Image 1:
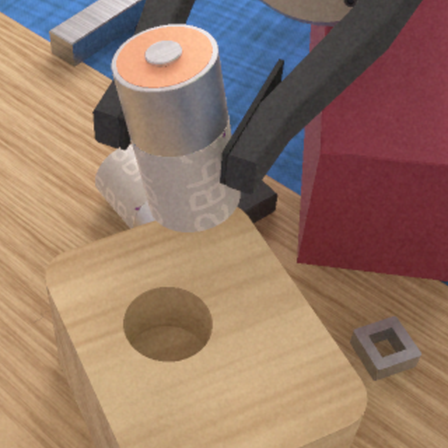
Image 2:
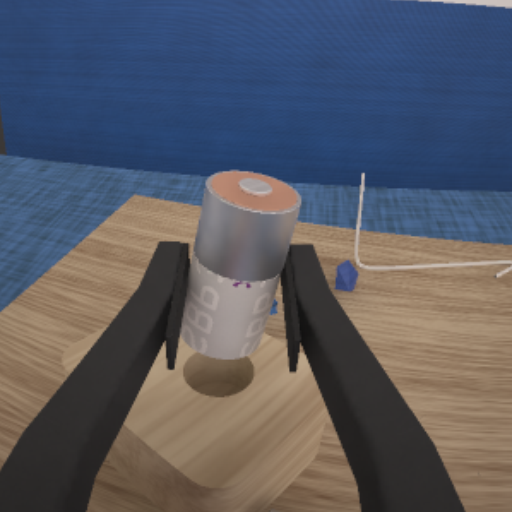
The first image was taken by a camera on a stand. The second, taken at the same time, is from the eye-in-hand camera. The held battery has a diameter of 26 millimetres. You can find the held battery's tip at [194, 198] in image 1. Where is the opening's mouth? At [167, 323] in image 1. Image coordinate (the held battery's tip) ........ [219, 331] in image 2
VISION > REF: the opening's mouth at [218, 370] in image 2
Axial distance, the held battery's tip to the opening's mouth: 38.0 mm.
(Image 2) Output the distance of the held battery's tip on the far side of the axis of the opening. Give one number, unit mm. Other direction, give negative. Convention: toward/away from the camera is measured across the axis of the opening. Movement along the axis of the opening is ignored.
-18.2
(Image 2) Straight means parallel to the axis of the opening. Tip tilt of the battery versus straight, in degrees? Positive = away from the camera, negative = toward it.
-2°
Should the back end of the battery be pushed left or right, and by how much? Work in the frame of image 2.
Left, 10°
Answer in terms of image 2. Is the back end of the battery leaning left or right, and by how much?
Right, 10°
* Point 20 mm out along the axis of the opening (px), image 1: [168, 284]
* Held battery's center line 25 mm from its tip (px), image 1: [180, 133]
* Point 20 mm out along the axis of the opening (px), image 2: [219, 334]
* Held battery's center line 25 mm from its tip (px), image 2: [236, 267]
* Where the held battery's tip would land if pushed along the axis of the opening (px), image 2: [218, 406]
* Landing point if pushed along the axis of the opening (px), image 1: [190, 278]
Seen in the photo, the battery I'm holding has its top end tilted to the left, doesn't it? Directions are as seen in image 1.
Yes
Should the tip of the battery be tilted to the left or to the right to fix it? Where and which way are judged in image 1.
The tip should be tilted to the left.
